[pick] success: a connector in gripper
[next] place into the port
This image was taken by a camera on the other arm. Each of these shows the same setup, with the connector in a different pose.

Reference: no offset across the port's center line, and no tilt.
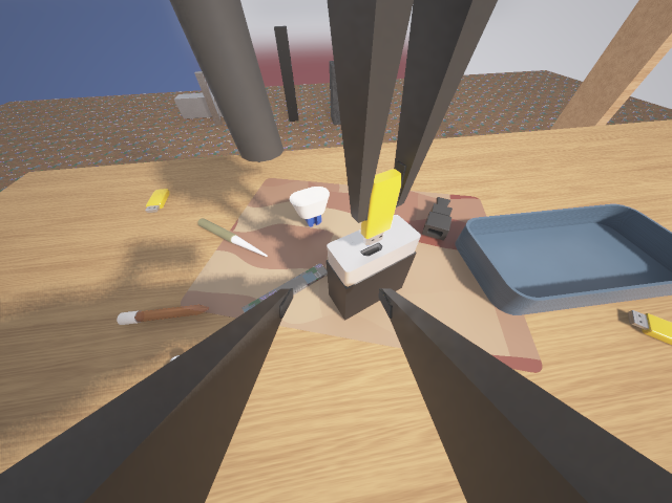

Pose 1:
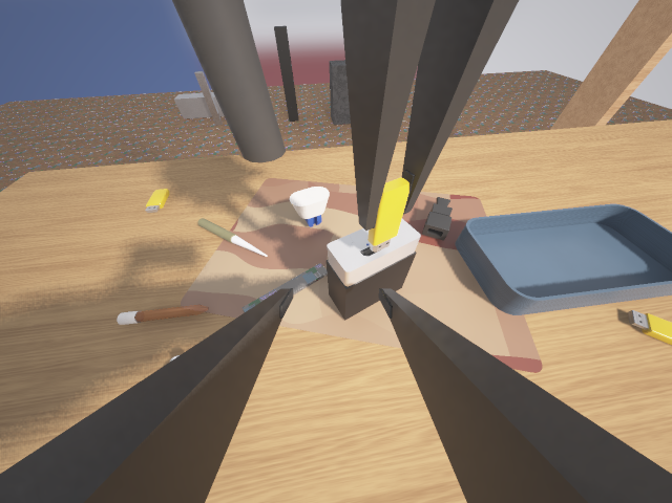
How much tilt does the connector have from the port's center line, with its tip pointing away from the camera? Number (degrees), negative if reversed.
0
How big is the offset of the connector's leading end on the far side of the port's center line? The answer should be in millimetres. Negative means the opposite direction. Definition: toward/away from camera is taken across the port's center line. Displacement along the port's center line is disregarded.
-1.4
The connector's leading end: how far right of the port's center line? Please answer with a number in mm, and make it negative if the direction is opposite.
5.0
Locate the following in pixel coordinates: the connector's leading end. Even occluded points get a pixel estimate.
[380, 247]

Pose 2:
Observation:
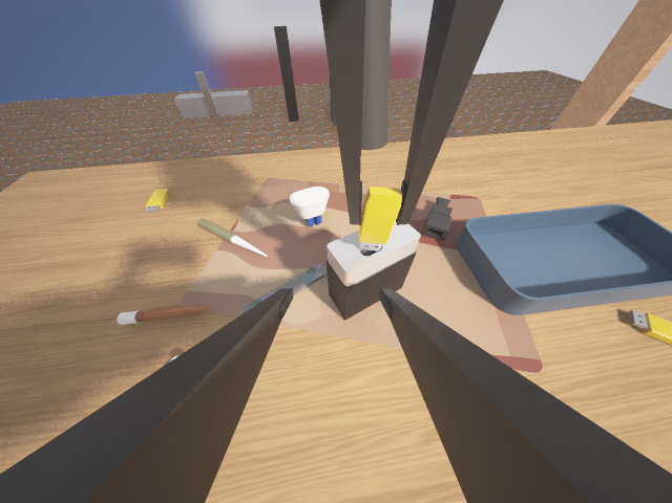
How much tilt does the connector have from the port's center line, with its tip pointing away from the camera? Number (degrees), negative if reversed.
1
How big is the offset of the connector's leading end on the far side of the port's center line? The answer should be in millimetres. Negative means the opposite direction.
0.2
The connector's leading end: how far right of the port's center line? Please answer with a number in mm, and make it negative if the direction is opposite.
-1.6
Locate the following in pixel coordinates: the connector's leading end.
[370, 248]

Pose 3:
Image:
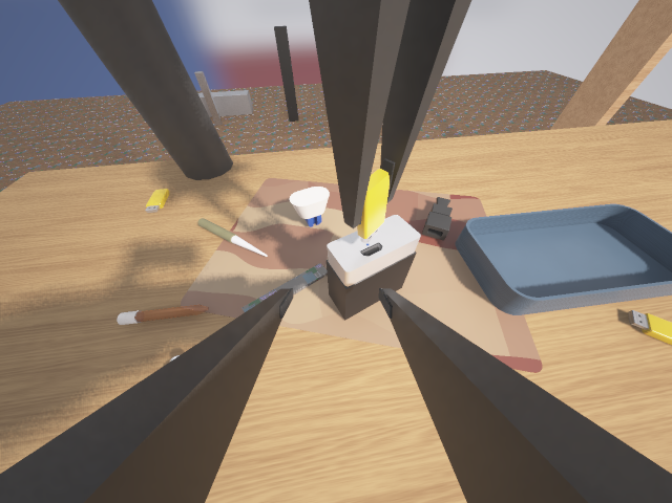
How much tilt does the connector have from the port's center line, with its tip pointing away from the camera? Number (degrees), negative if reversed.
9
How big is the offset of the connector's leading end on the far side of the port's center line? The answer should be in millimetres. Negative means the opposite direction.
2.5
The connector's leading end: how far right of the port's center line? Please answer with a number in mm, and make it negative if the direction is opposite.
-2.6
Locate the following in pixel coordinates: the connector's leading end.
[370, 236]

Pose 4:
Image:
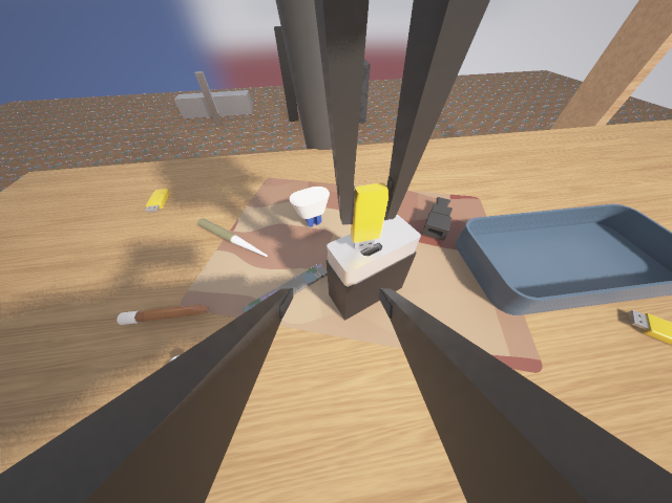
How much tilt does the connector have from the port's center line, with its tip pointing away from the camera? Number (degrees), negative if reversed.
0
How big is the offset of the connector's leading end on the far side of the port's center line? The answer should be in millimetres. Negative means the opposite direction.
1.7
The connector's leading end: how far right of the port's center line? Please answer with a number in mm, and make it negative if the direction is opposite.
-5.7
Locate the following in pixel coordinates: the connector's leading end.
[364, 246]

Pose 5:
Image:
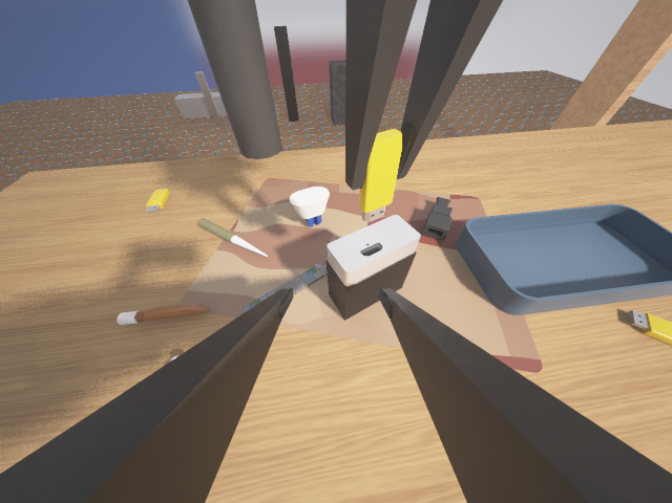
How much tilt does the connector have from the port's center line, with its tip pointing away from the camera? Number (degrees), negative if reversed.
-1
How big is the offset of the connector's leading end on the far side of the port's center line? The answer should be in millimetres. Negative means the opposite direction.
2.2
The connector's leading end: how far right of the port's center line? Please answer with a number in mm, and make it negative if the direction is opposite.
-2.2
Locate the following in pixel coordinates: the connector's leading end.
[374, 217]

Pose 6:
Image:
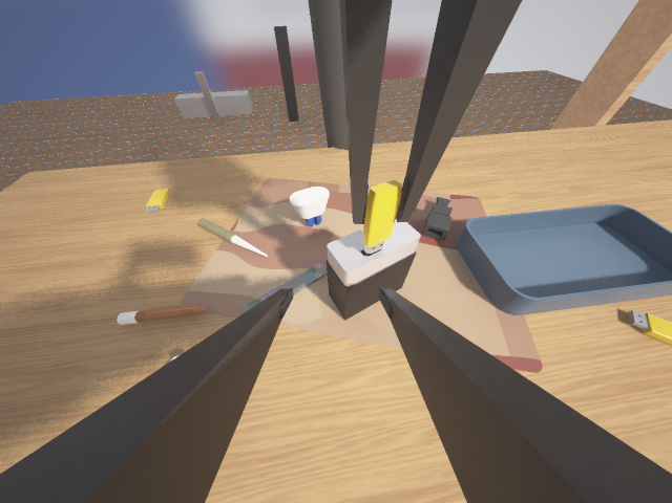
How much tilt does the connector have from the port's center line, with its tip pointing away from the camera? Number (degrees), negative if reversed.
-3
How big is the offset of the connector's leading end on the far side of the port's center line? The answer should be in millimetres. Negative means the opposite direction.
-1.7
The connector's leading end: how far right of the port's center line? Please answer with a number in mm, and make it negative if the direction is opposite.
1.6
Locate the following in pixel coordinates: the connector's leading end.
[374, 249]

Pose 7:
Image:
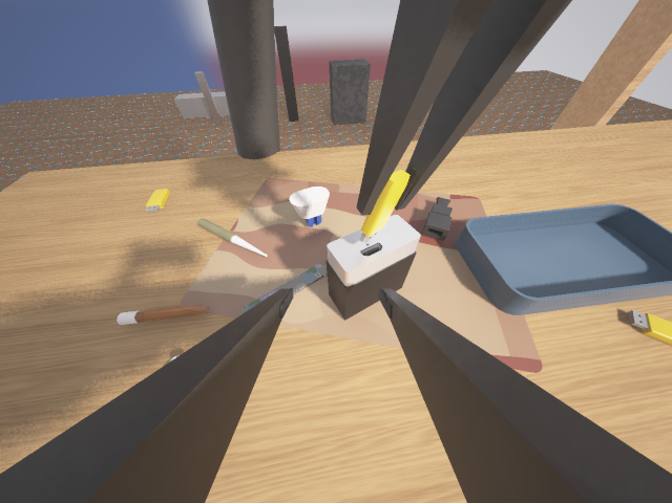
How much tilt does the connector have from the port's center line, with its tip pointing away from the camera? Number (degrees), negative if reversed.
-5
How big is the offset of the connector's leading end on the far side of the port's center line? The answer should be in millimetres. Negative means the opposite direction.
3.2
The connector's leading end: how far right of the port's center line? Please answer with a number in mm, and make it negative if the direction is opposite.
-4.1
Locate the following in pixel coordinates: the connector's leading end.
[367, 238]
